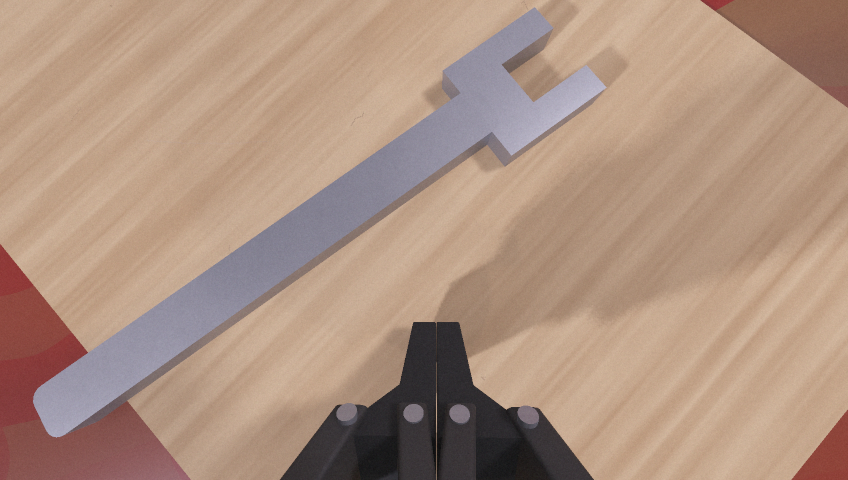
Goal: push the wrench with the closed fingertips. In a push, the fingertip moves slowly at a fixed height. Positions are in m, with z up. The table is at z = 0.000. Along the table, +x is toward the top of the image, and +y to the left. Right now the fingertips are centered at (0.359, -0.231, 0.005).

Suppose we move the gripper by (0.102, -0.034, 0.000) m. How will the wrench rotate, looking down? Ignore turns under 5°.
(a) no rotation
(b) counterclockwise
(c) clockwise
b

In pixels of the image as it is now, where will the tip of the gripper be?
(523, 64)

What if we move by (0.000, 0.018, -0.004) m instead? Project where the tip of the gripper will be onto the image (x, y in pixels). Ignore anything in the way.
(383, 341)

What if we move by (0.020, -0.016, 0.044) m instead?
(510, 283)
